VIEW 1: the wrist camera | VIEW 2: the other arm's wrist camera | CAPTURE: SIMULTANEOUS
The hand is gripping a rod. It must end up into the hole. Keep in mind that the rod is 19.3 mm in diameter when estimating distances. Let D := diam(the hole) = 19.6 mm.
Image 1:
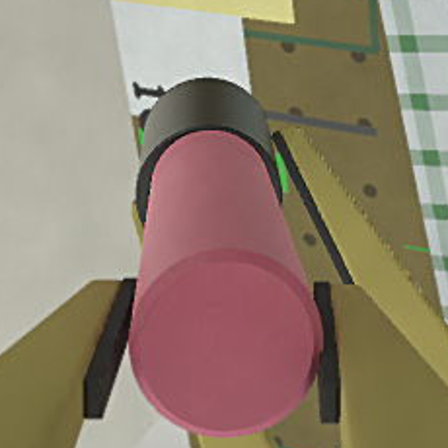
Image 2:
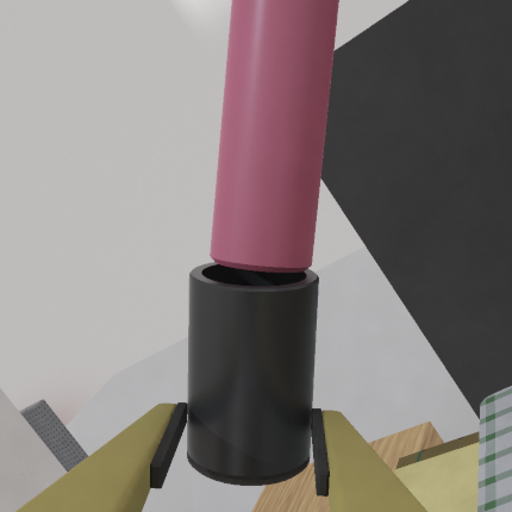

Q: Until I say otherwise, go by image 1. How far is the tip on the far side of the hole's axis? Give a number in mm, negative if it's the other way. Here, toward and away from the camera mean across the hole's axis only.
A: -1.9
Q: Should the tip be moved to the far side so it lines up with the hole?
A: yes
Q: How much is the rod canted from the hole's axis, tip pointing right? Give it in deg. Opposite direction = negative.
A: -1
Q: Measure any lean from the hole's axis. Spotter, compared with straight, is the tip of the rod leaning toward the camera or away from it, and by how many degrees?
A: Away from the camera, 7°
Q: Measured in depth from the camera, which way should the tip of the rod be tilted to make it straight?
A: Toward the camera
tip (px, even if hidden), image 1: [210, 187]
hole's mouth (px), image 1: [209, 196]
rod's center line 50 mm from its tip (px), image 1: [217, 258]
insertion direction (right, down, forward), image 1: [-0.08, -0.22, 0.97]
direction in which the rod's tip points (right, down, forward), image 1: [-0.08, -0.10, 0.99]
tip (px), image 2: [260, 265]
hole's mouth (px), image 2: [254, 273]
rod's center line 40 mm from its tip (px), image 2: [280, 47]
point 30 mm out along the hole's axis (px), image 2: [259, 109]
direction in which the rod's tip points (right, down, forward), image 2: [-0.09, 0.99, 0.13]
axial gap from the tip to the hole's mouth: 1.2 mm
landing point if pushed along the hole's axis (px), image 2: [260, 271]
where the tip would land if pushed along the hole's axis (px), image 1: [210, 185]
